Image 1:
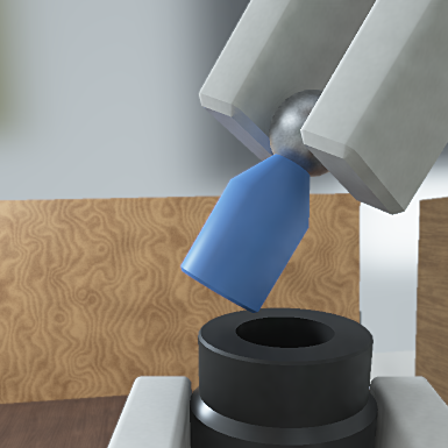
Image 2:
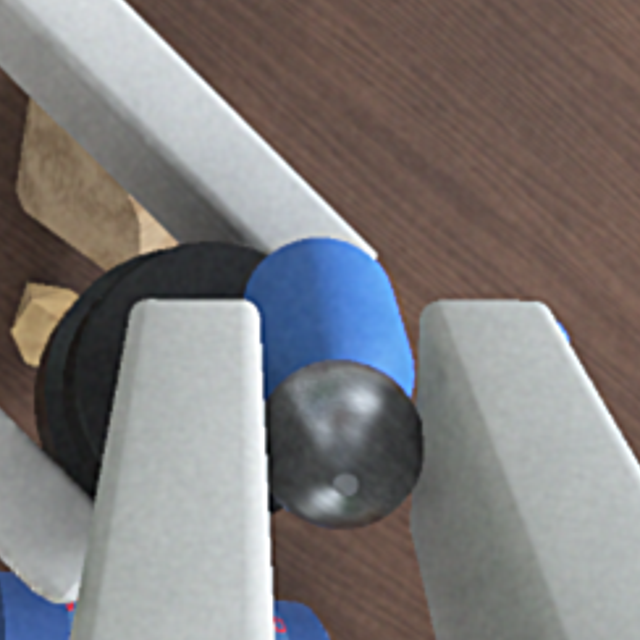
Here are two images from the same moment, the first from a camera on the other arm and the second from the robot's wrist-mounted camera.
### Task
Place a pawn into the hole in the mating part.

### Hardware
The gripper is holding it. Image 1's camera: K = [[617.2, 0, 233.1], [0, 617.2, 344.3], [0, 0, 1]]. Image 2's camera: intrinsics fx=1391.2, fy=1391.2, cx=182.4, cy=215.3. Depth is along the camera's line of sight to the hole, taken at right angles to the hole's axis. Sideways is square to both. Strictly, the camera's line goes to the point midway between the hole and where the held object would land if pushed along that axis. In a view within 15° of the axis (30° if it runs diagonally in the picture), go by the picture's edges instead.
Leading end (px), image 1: (218, 291)
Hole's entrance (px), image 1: (284, 331)
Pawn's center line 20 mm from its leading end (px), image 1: (286, 175)
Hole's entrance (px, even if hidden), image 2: (217, 380)
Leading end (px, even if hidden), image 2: (317, 306)
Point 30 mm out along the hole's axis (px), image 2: (312, 342)
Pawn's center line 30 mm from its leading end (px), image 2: (342, 464)
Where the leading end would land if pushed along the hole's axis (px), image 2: (299, 315)
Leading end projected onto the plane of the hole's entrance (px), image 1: (218, 327)
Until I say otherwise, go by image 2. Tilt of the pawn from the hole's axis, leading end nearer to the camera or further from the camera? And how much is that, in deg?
Further, 25 deg
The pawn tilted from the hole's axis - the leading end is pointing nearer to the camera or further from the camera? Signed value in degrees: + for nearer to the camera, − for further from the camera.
-25
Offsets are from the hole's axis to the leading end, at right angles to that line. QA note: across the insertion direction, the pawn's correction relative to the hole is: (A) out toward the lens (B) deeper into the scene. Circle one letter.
A
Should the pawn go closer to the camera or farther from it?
Closer
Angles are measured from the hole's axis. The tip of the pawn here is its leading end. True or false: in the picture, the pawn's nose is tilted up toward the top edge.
True
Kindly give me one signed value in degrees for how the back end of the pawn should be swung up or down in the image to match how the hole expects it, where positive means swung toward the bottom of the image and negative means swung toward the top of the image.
-22°
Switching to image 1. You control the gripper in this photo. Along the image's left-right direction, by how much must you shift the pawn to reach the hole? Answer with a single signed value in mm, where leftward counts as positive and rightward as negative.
-10.2 mm
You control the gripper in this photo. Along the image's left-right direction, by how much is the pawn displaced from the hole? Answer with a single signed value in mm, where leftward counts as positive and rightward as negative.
+10.2 mm
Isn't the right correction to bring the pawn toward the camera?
Yes
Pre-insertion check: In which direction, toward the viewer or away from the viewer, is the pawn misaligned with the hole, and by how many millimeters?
Away from the viewer, 1.2 mm
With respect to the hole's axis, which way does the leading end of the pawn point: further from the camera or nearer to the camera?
Nearer
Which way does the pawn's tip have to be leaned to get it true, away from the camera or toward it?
Away
